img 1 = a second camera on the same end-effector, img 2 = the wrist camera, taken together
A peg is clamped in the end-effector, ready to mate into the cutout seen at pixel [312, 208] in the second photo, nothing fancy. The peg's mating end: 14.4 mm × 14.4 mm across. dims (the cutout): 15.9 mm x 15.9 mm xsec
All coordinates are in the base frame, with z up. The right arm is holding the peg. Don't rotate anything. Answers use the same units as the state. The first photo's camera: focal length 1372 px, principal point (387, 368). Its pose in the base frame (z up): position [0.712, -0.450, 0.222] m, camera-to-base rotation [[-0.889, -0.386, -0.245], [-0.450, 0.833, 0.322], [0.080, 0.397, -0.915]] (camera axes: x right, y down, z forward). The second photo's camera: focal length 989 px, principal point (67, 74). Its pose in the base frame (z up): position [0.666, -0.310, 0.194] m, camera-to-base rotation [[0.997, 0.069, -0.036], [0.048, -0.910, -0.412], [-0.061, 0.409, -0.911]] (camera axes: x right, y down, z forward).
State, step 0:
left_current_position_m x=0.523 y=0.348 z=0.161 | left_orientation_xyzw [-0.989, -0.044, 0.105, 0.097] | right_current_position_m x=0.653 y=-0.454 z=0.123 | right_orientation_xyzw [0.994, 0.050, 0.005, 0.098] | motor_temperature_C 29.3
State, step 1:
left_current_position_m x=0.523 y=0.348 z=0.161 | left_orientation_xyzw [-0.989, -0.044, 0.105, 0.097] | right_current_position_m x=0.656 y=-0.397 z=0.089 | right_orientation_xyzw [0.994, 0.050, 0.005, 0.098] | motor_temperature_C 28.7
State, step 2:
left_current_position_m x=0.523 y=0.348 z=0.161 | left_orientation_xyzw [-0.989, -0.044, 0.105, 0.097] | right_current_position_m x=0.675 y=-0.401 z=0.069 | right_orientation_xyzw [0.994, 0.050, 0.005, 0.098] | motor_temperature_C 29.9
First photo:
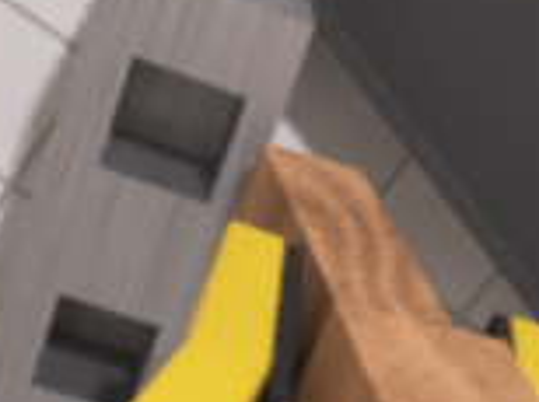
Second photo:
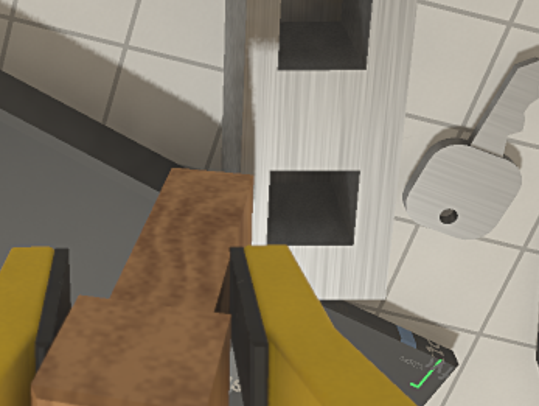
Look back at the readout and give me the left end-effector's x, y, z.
x=0.523 y=0.348 z=0.161
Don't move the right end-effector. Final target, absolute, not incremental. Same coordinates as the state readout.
x=0.675 y=-0.401 z=0.069
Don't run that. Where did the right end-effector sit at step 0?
x=0.653 y=-0.454 z=0.123
